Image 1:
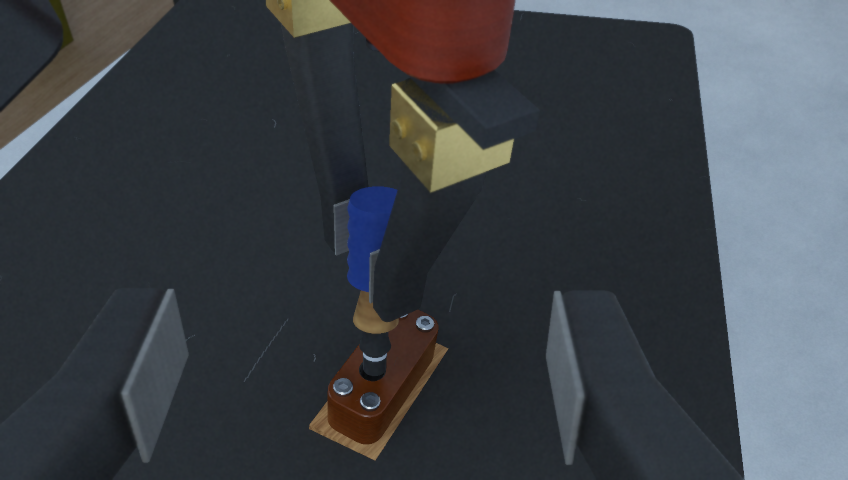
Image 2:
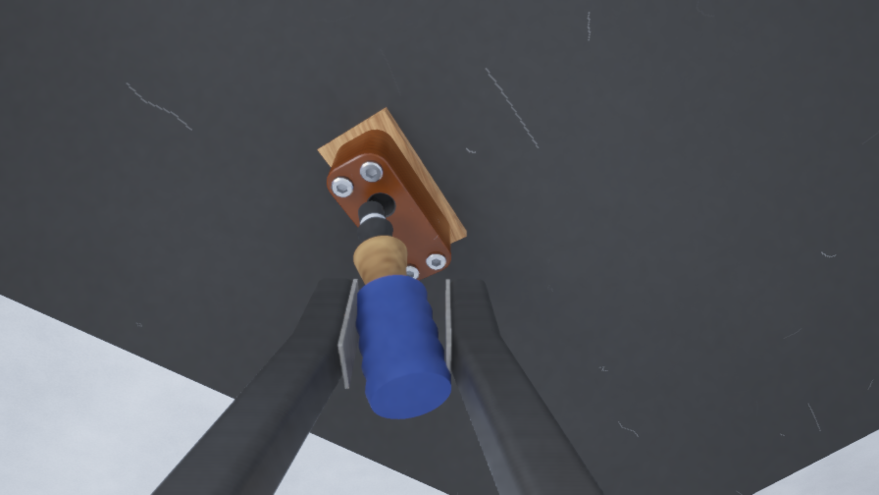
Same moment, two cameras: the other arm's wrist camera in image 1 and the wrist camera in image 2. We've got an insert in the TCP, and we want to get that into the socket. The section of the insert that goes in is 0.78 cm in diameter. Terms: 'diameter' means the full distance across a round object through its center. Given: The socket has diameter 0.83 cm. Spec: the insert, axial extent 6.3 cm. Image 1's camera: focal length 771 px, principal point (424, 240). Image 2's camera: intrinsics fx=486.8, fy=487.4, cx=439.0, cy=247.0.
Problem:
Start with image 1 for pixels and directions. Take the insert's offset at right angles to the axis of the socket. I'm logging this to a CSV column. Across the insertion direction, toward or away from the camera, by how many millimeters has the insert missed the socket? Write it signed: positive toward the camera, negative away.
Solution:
2.7
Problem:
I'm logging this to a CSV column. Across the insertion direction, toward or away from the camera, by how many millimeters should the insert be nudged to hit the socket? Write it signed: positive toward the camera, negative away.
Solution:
-2.7
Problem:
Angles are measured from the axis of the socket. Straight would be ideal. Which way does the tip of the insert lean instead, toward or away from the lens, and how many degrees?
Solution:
Toward the lens, 14.7°
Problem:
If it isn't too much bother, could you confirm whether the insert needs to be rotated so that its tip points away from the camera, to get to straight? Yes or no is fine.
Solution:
Yes
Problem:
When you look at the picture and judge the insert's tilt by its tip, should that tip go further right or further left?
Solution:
The tip should go further left.
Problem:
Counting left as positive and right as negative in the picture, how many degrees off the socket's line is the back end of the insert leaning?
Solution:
2.8°
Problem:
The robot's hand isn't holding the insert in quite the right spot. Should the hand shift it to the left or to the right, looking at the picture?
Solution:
It should shift it to the left.
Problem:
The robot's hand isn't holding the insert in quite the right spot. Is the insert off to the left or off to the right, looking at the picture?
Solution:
It's off to the right.
